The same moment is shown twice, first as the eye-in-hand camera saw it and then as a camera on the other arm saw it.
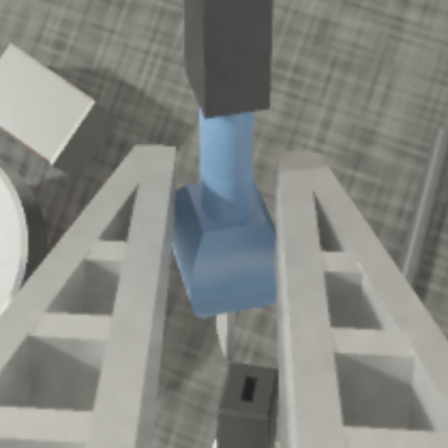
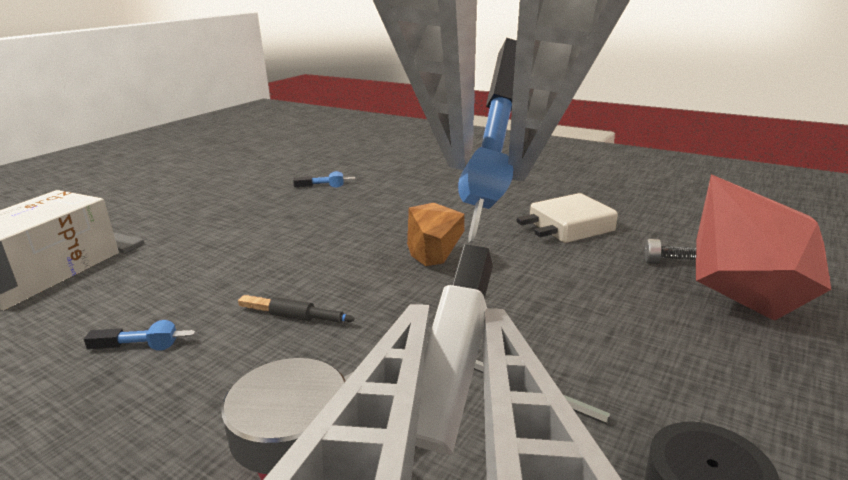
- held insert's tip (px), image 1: (225, 351)
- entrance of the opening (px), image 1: (249, 387)
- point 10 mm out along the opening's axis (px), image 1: (253, 312)
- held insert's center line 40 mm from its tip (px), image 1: (226, 64)
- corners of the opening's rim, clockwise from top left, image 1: (247, 374), (257, 376), (251, 401), (241, 399)
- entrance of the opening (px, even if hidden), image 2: (479, 254)
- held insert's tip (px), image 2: (470, 241)
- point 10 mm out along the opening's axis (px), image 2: (488, 218)
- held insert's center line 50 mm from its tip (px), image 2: (511, 59)
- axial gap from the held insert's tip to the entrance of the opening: 4 mm
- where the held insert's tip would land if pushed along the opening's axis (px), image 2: (467, 254)
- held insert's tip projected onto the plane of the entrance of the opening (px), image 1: (224, 377)
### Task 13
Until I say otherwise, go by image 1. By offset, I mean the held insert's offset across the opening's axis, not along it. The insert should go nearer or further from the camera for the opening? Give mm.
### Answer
Nearer, 2 mm.
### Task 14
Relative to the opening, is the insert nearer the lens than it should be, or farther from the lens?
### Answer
Farther
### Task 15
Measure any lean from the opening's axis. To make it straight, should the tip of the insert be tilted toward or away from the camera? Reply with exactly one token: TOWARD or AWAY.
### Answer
TOWARD
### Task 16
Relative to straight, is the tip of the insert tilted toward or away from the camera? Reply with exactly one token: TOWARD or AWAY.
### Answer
AWAY
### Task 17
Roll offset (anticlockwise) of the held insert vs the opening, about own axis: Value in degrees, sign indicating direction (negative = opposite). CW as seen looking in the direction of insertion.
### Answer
24
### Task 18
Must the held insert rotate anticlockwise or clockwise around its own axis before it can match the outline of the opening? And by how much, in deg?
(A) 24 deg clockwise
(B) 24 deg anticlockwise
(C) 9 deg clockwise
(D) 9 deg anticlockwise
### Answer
A
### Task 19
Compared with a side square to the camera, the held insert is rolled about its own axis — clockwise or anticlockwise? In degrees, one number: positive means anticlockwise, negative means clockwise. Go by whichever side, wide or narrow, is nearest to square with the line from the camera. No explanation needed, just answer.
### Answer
15
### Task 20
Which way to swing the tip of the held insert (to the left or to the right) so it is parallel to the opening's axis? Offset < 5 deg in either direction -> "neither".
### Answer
neither
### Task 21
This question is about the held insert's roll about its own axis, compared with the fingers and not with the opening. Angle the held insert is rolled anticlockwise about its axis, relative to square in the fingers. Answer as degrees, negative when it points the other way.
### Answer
16
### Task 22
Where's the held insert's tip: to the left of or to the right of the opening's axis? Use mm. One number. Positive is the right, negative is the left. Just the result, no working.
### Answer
-3
